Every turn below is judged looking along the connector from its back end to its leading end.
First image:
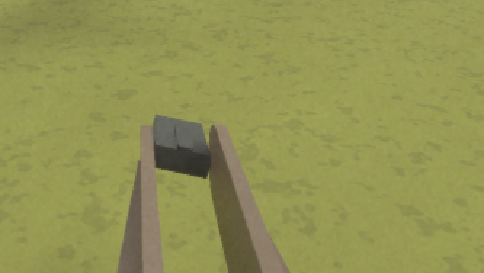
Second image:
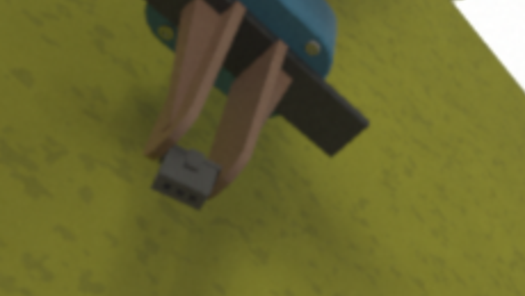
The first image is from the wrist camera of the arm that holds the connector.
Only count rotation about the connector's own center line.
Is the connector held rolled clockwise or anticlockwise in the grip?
Clockwise
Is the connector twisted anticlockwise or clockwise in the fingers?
Clockwise
